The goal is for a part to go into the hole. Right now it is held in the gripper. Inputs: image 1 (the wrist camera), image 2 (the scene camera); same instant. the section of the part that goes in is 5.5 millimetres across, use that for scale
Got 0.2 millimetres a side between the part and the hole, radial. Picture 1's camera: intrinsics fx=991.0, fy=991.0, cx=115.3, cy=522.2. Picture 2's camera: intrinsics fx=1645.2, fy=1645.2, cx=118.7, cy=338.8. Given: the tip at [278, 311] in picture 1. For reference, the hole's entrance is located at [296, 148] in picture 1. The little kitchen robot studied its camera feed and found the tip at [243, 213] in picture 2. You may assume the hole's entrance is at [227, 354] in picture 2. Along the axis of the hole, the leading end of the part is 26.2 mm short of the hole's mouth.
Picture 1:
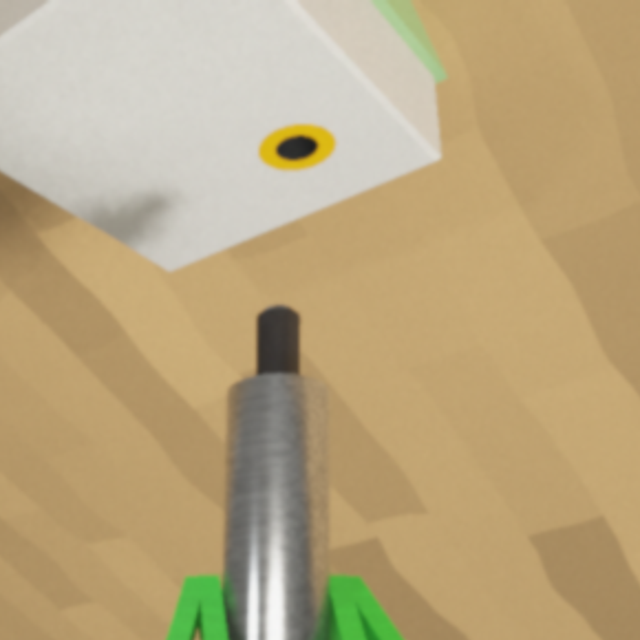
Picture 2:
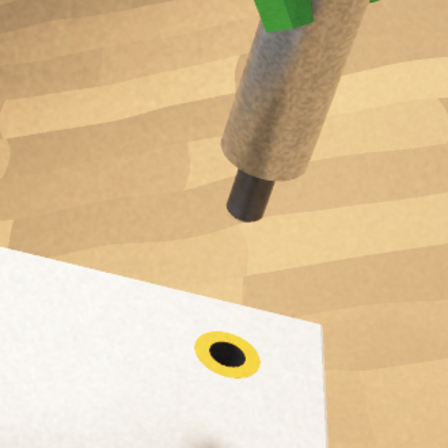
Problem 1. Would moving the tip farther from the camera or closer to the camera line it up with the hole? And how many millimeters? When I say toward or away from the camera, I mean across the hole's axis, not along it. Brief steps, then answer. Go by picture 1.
Picture 1: tip at [278, 311], hole at [296, 148]
Picture 2: tip at [243, 213], hole at [227, 354]
Let g be the gap along the axis, d the offset away from picture 1's camera, and s the offset to the right in picture 1
s ≈ -3.4 mm
In picture 1 it looks 19.0 mm out along the axis: 0.82 g + 0.57 d + 0.01 s = 19.0
In picture 2 it looks -5.3 mm across the axis (right is positive): 0.95 d + 0.3 s = -5.3
Solving: g = 26.3 mm, d = -4.5 mm
=> Farther, 4.5 mm
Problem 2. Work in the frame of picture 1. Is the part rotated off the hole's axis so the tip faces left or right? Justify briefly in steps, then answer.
Tip at [278, 311]
30 mm back along its center line: [276, 543]
If it were straight, that would be at [288, 543]
The difference has a component of 12.6 px left
At about 8.57 px/mm, that's 12.6 / 8.57 = 1.5 mm
Its rear end leans asin(1.5 / 30) = 3° that way, so its tip points right
=> Right
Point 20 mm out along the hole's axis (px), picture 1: [303, 281]
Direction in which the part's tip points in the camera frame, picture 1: [0.05, -0.97, 0.25]
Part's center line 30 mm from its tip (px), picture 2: [304, 36]
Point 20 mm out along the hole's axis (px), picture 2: [267, 254]
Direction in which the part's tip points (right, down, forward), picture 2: [-0.22, 0.72, 0.66]
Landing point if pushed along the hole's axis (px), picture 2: [192, 348]
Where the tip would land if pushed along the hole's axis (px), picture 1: [270, 130]
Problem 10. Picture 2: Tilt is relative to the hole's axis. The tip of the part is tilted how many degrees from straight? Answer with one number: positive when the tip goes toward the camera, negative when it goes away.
-3°
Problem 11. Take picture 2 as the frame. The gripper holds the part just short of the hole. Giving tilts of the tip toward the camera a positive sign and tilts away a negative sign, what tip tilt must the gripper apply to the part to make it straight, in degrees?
+3°
